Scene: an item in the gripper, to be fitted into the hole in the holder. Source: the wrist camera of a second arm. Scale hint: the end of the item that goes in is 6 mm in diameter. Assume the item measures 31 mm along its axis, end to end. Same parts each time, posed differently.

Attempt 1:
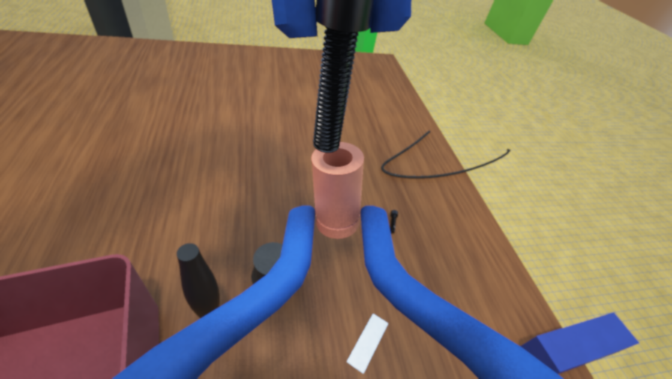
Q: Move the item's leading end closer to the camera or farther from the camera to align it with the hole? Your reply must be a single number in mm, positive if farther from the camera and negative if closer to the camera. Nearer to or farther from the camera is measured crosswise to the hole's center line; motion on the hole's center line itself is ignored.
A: 3
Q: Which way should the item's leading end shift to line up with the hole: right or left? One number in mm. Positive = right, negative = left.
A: 3
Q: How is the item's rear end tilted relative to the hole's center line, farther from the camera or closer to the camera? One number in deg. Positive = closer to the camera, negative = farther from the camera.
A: -1
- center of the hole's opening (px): (337, 157)
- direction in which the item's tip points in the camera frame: [-0.14, 0.73, 0.68]

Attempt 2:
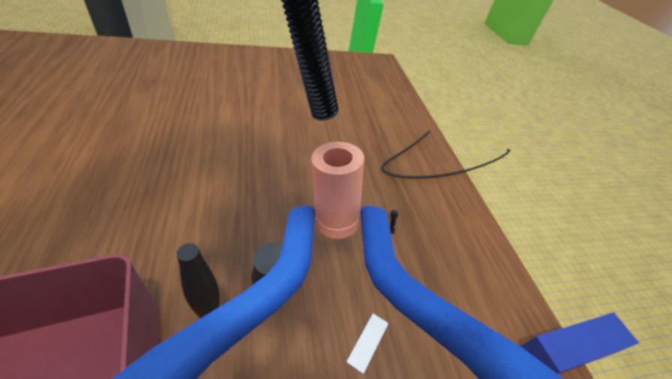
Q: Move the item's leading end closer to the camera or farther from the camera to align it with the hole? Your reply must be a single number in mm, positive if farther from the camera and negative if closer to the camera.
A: 1
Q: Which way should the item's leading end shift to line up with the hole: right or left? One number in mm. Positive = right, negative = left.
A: 3
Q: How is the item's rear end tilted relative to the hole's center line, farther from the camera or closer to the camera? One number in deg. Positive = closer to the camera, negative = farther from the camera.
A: 5
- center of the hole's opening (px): (337, 157)
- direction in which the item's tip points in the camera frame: [0.16, 0.65, 0.74]

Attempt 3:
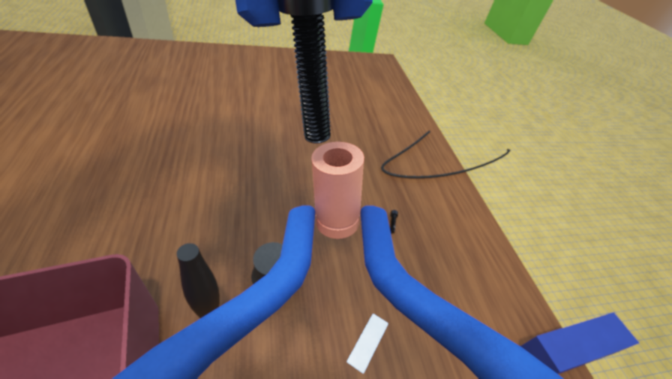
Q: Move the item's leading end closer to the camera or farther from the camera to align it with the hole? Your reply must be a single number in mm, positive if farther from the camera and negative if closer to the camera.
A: 1
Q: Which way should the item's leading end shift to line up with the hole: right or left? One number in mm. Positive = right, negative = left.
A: 4
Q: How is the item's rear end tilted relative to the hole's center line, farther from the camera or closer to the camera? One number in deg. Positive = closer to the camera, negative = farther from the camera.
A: -4
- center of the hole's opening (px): (337, 157)
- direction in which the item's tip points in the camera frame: [0.03, 0.76, 0.65]
